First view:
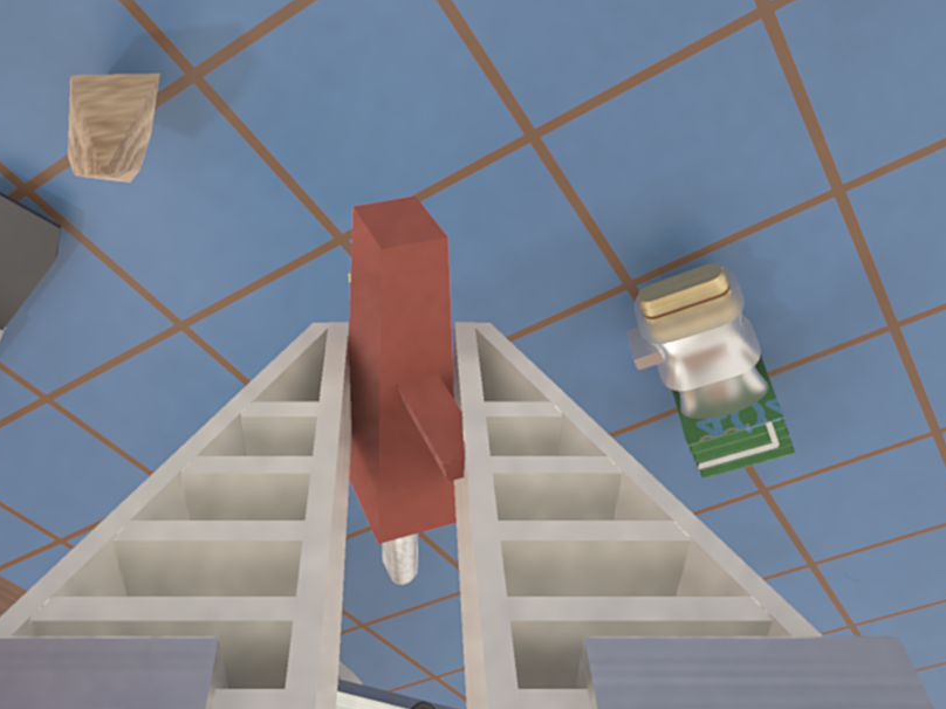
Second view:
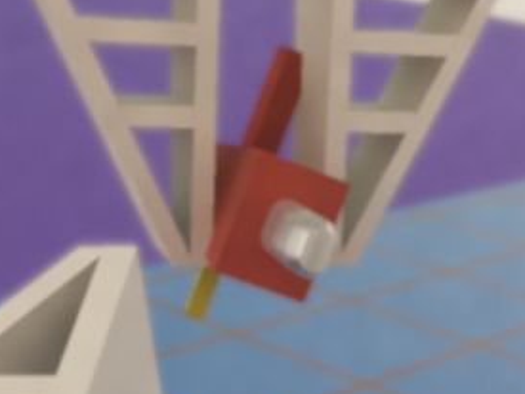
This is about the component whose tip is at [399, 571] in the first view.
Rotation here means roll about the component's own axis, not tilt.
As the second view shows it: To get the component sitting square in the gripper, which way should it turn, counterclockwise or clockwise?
Counterclockwise
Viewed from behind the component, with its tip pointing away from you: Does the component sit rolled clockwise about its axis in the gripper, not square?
No
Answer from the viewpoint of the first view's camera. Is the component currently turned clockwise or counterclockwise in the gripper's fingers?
Counterclockwise
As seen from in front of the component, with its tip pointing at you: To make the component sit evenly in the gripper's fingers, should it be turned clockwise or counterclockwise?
Counterclockwise
